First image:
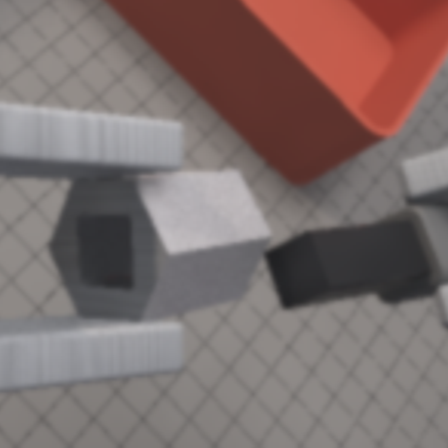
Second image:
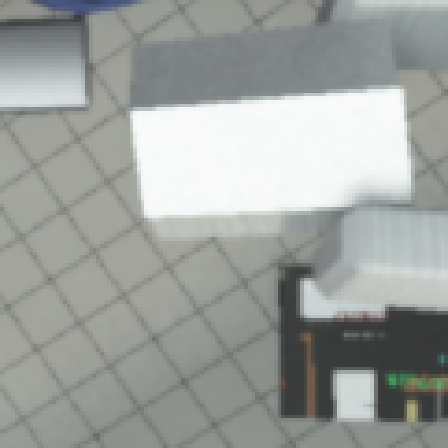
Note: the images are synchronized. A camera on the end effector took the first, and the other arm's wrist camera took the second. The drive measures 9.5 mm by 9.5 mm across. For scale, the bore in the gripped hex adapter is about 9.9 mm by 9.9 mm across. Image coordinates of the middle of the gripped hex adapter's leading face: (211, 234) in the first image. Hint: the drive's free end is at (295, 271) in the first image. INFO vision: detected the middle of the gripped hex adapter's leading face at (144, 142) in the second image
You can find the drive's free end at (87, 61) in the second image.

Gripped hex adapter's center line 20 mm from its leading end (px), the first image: (124, 247)
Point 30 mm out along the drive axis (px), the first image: (145, 292)
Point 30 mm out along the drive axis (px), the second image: (419, 46)
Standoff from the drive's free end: 5.2 mm
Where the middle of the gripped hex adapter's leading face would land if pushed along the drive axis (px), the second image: (95, 143)
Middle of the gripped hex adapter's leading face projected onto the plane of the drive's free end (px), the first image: (234, 231)
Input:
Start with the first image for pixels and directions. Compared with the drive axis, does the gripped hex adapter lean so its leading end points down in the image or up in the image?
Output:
Up
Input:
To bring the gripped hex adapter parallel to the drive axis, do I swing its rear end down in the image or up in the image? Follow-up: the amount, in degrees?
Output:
Up, 2 degrees
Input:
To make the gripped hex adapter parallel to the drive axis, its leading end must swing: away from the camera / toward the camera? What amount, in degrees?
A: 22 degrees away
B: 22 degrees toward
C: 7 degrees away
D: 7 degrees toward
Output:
D
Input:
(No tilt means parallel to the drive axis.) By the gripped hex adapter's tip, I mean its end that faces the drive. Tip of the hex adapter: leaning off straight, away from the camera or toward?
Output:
Away
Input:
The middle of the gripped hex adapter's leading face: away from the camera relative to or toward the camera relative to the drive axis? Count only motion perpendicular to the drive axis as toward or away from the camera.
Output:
Away
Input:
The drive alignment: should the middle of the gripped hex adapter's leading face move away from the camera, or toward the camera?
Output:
Toward
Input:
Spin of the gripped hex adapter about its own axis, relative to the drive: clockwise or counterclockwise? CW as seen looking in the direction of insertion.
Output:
Clockwise
